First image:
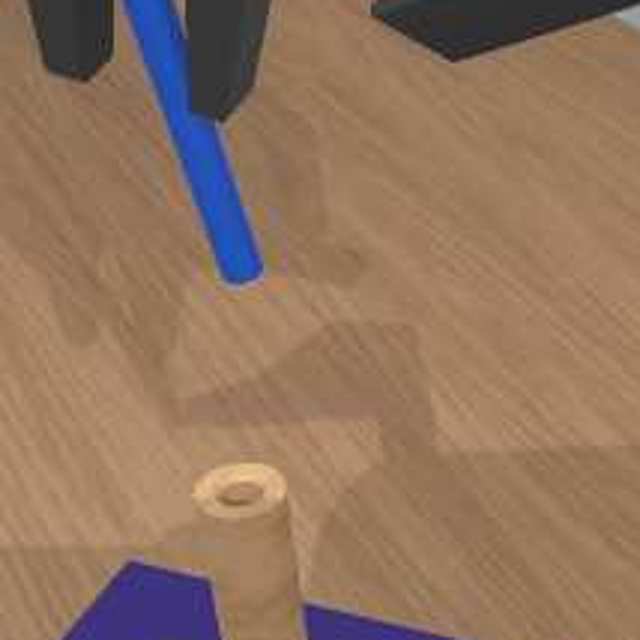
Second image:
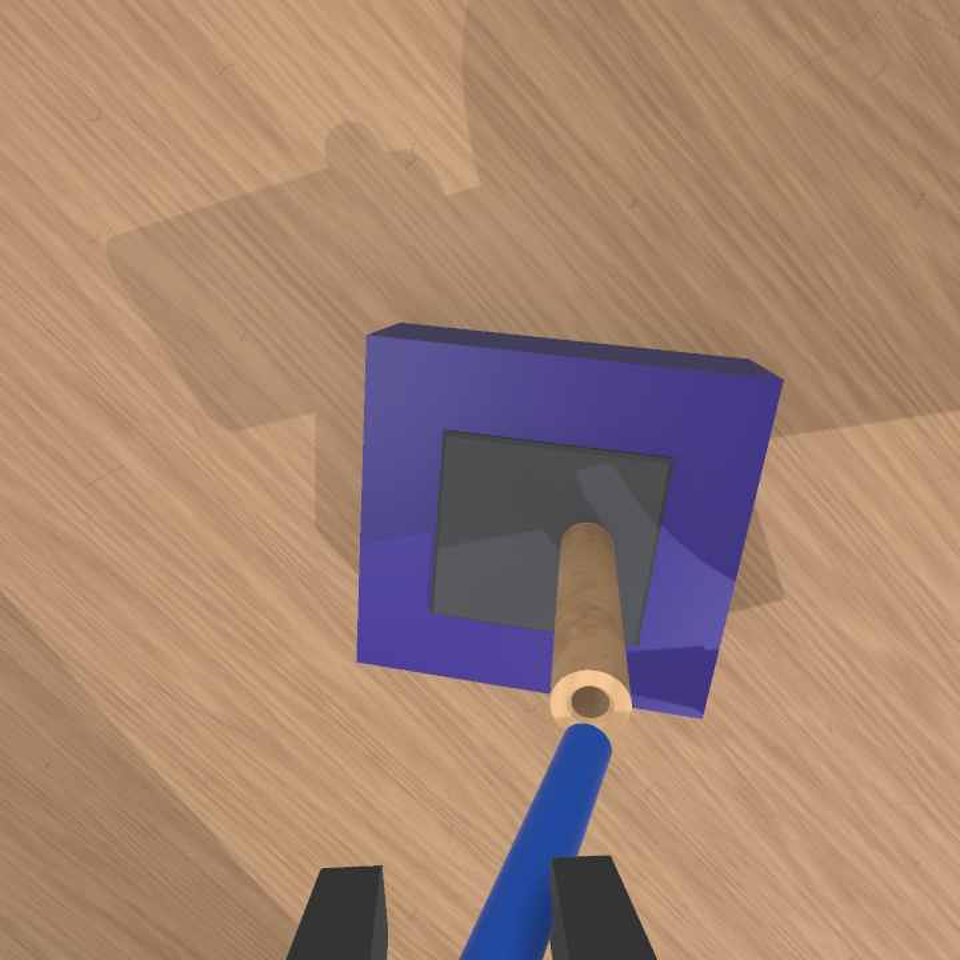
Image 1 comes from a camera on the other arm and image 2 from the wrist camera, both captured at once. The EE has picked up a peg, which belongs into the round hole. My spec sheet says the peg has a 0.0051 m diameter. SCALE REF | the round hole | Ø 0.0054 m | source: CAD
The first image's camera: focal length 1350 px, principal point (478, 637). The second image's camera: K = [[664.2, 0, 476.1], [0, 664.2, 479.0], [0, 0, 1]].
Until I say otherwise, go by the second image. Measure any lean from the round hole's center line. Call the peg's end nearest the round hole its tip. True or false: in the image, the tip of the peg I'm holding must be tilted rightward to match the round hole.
False

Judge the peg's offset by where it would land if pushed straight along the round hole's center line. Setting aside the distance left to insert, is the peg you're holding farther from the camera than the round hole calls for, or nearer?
Nearer

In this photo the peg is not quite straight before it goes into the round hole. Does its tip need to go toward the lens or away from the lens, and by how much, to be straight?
Toward the lens, 5°

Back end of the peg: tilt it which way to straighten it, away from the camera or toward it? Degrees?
Away from the camera, 5°
